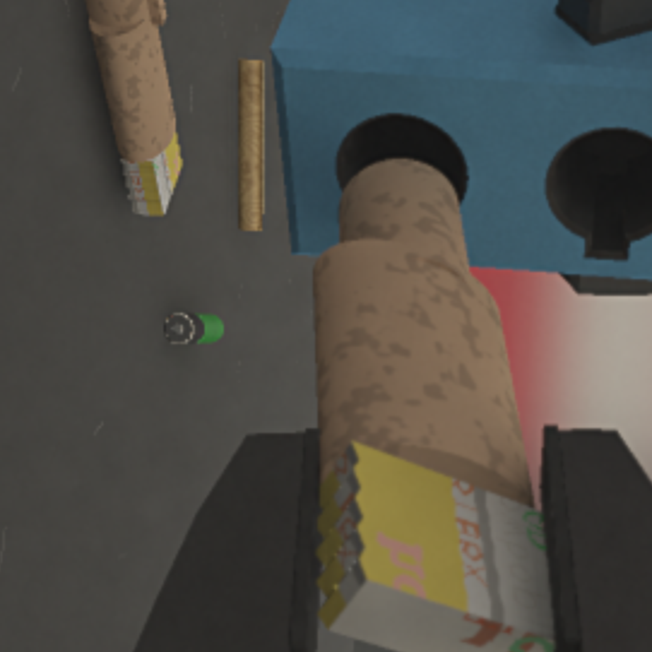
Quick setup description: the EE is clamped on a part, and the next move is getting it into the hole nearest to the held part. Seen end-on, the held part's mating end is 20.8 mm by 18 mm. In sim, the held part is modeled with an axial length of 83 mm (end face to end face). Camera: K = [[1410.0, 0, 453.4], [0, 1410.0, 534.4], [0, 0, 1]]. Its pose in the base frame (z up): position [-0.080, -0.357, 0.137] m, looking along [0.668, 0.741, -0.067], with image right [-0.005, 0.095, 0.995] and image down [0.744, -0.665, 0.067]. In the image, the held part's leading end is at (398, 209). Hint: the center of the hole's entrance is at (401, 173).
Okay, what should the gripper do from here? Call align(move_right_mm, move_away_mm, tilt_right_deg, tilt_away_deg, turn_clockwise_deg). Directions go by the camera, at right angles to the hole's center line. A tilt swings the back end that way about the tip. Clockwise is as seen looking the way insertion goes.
align(-0.8, -3.1, -11, 4, -31)
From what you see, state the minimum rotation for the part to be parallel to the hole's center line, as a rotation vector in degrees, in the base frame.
[12, 1, 1]
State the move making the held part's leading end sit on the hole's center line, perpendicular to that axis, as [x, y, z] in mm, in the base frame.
[-3.2, -0.3, 0.0]
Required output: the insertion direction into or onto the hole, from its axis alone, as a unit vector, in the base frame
[-0.09, 1.00, 0.02]
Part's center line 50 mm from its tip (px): (423, 432)
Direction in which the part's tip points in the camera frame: [-0.09, -0.72, 0.69]
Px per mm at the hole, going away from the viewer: 5.7
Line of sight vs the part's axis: 33°
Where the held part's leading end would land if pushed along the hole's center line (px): (402, 192)
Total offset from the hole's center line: 3.2 mm
